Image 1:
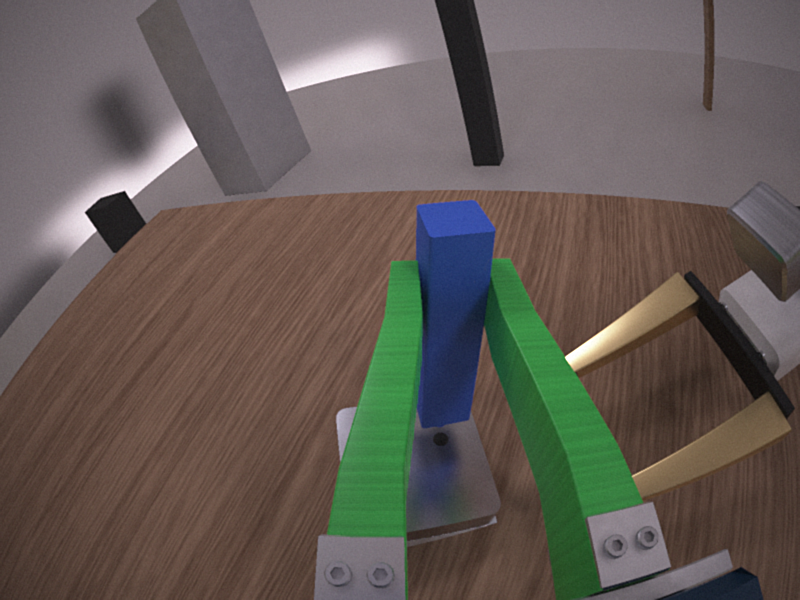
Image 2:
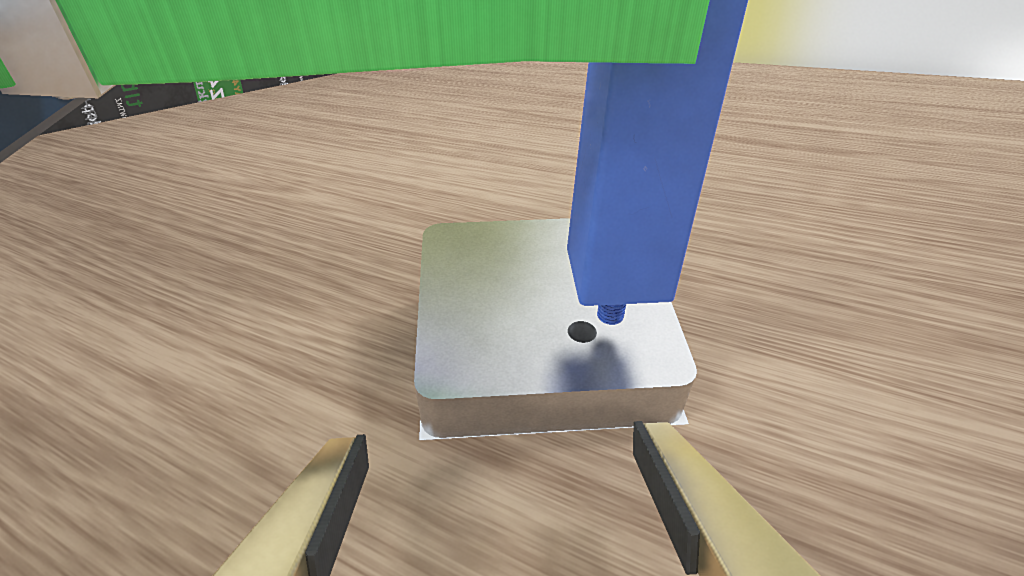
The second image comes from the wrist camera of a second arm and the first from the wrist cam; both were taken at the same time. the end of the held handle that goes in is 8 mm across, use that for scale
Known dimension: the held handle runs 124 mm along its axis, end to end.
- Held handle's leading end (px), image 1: (439, 421)
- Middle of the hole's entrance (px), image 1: (440, 439)
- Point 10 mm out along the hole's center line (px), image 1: (441, 430)
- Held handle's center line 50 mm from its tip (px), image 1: (444, 363)
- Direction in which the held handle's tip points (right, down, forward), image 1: [0.03, 0.75, 0.66]
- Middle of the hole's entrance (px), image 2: (582, 331)
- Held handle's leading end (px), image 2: (610, 315)
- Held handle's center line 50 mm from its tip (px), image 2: (637, 164)
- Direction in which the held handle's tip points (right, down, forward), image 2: [-0.01, 0.73, 0.68]
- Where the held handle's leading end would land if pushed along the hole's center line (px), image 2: (607, 331)
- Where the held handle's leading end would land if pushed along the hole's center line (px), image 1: (438, 427)

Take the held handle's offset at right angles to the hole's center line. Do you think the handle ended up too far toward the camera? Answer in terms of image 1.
No

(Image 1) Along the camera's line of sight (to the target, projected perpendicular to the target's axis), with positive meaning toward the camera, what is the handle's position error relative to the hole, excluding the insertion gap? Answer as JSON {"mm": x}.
{"mm": -7}

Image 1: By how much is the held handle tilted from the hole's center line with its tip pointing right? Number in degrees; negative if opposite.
0

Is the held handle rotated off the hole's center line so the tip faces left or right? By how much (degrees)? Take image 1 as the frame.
0°

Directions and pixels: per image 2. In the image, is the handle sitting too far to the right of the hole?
Yes

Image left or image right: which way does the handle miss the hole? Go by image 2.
Image right
